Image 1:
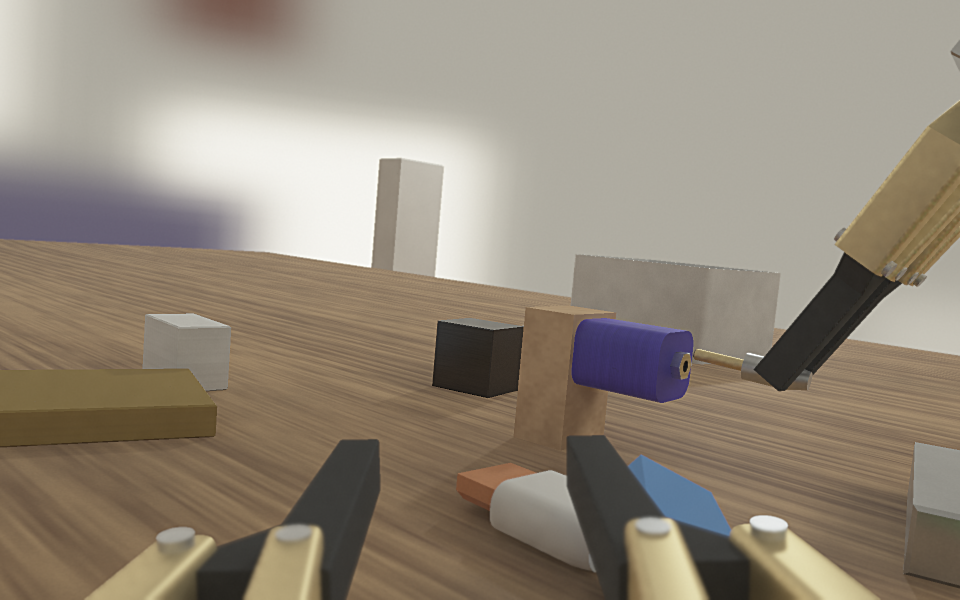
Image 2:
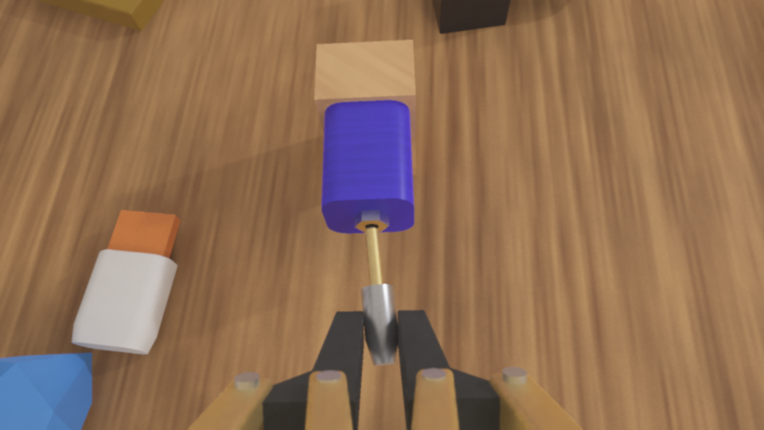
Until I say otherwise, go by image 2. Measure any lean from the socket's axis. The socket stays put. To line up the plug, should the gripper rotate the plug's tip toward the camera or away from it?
Rotate the tip 4° away from the camera.
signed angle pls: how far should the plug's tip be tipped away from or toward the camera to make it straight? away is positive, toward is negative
+4°
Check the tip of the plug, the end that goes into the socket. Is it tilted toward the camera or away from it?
Toward the camera
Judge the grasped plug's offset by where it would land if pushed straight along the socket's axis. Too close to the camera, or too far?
Too close.
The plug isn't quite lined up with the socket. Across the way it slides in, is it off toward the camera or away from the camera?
toward
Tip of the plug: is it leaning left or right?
Left.
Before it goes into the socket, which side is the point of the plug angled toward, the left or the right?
It's angled toward the left.
